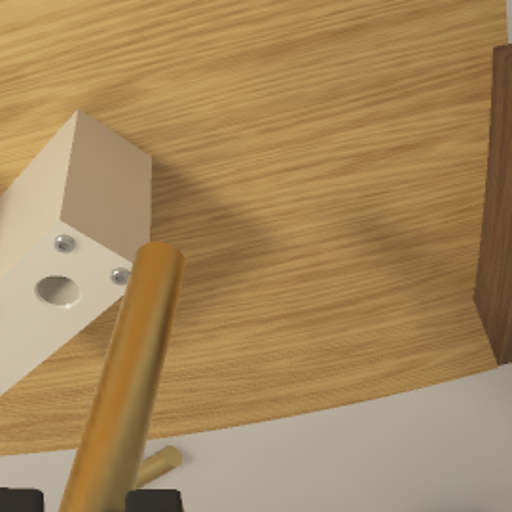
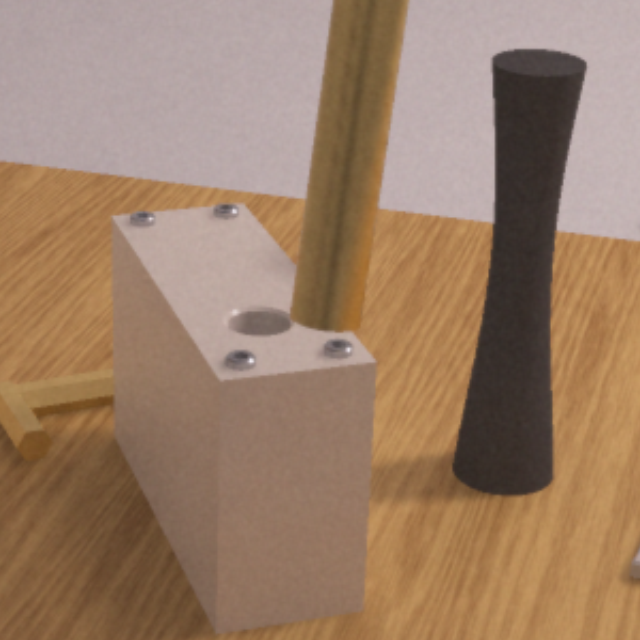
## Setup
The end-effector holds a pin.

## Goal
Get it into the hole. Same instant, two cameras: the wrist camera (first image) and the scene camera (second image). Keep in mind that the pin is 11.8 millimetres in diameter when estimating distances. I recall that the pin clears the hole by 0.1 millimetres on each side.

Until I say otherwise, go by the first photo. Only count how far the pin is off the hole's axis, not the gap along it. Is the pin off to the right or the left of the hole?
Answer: It's off to the right.
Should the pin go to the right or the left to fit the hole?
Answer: It should go to the left.
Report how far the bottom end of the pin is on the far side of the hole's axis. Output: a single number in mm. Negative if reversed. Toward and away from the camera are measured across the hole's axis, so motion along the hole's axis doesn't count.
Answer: -34
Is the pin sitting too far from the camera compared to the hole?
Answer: No
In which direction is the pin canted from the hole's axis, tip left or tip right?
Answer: Right
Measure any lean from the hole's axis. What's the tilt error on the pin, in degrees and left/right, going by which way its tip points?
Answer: 9° right
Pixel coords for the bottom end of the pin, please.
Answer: (160, 261)
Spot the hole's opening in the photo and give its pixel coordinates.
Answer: (58, 292)
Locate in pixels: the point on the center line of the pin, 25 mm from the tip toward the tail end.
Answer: (139, 341)
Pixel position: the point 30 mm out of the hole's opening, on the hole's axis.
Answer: (45, 377)
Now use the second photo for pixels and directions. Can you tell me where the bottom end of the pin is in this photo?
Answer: (325, 320)
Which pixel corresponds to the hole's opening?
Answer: (259, 320)
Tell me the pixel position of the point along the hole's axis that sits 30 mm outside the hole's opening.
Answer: (262, 170)
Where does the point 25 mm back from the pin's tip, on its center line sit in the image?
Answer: (346, 173)
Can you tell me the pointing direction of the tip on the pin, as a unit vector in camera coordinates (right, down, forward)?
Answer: [-0.12, 0.94, 0.32]
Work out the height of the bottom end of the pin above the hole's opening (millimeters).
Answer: 19
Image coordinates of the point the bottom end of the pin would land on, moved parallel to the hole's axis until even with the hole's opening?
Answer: (320, 421)
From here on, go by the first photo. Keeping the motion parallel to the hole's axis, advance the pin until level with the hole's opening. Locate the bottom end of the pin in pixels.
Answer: (160, 208)
